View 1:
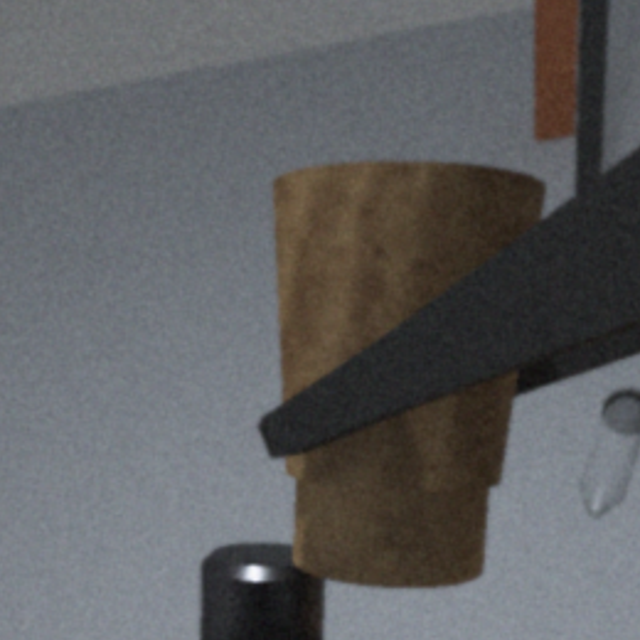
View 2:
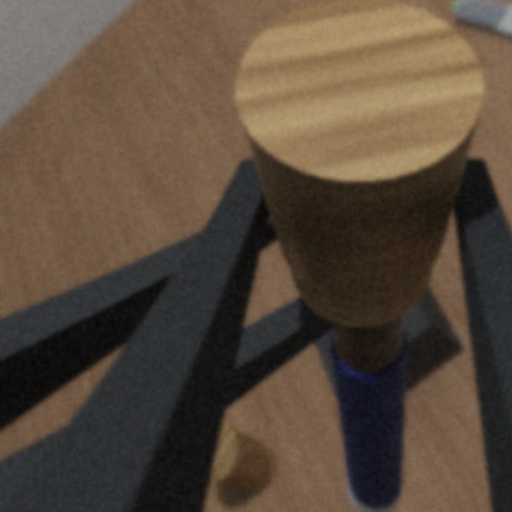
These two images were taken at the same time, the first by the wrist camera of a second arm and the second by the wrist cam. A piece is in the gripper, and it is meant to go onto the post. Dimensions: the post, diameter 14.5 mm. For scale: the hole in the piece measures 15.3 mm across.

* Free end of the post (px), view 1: [264, 554]
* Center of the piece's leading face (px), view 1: [387, 565]
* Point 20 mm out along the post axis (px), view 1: [268, 378]
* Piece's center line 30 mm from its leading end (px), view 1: [402, 276]
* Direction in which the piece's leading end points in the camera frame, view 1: [-0.03, 0.98, 0.18]
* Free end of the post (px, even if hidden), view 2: [360, 176]
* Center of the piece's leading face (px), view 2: [361, 261]
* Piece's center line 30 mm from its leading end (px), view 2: [360, 129]
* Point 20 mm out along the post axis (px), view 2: [356, 93]
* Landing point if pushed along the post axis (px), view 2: [362, 265]
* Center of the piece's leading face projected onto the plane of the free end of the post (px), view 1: [386, 575]

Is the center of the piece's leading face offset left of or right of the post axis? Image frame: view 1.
Right

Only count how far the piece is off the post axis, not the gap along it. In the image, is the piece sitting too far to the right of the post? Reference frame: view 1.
Yes

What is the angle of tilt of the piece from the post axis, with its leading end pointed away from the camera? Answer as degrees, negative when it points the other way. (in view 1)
-1

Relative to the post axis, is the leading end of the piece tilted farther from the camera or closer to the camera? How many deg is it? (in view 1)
Closer, 1 degree

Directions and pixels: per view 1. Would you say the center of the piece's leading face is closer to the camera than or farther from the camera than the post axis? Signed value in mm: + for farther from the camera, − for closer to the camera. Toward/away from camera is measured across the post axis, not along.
-7.2

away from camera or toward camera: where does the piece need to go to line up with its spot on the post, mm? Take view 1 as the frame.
away from camera, 7.2 mm
